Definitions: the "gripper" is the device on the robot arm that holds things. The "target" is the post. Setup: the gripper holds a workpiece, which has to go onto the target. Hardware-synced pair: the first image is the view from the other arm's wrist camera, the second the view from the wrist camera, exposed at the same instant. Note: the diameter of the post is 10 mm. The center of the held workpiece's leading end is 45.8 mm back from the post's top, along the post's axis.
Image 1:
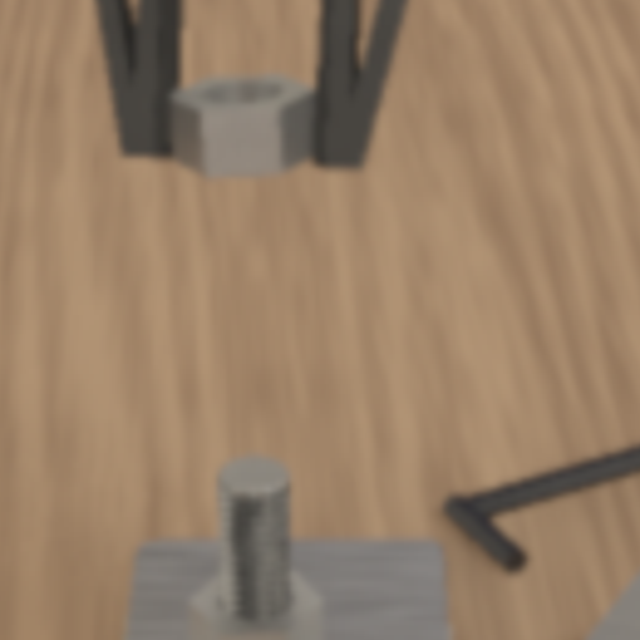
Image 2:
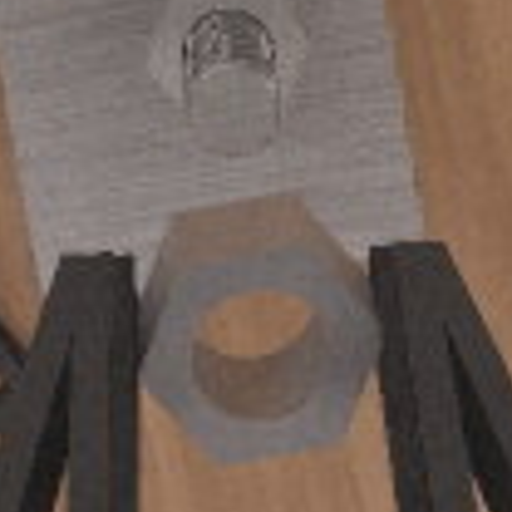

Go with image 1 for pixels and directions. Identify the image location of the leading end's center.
(246, 158)
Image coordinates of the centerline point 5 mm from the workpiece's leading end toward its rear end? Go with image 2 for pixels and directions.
(256, 330)
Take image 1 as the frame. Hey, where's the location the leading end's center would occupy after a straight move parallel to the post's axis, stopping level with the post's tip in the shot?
(253, 473)
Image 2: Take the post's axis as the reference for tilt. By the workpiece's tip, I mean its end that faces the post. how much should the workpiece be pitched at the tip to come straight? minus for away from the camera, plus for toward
-7°
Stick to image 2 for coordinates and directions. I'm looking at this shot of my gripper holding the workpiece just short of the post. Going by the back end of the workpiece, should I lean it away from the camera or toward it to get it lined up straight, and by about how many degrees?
Toward the camera, 7°
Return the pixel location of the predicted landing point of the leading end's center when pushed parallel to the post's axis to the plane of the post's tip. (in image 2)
(233, 110)
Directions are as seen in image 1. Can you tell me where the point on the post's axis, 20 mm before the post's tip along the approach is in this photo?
(250, 341)
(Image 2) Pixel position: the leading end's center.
(249, 295)
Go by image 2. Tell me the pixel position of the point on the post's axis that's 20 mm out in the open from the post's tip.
(239, 180)
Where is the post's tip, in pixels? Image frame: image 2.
(233, 111)
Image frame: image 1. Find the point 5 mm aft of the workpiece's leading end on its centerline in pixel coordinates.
(244, 119)
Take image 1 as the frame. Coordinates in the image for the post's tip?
(253, 473)
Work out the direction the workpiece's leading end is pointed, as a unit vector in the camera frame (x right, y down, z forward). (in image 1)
[0.03, 0.93, 0.38]
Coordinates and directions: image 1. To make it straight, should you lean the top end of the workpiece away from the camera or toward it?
toward
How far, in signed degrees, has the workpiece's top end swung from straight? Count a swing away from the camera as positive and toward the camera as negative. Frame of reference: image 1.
+7°
